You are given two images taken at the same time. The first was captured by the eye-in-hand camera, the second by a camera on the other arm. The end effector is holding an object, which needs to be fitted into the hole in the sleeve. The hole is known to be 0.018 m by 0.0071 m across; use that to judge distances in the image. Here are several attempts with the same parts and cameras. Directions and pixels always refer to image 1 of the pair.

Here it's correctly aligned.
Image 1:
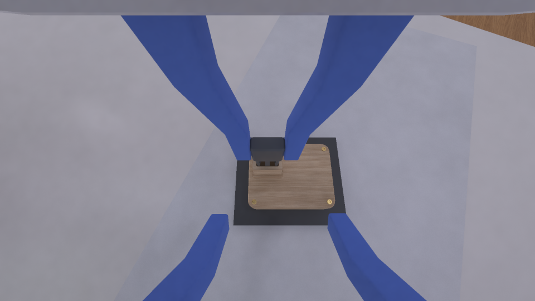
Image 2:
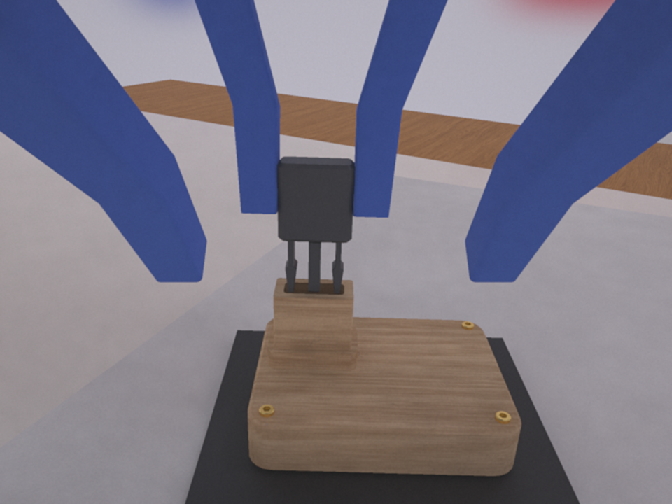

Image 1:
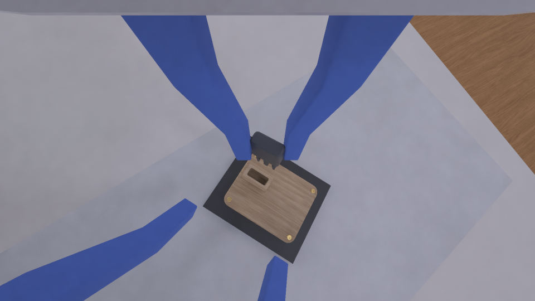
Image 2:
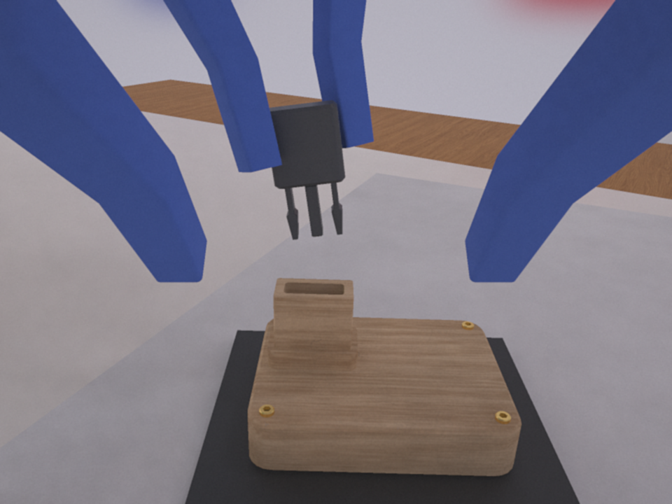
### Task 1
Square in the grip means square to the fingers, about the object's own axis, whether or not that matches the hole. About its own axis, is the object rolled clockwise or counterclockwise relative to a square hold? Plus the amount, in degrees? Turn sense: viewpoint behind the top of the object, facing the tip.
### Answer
clockwise, 30°

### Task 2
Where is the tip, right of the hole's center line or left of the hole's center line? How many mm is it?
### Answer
right, 6.5 mm

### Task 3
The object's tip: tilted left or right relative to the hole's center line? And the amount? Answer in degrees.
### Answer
right, 7°

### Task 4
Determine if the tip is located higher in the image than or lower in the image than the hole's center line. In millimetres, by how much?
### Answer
higher, 10.1 mm

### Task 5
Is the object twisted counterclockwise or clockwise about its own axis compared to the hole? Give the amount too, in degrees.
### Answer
counterclockwise, 1°

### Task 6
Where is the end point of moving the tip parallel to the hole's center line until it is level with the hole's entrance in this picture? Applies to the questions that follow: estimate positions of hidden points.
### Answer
(265, 164)

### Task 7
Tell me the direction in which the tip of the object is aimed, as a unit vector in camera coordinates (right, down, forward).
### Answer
[0.00, 0.34, 0.94]
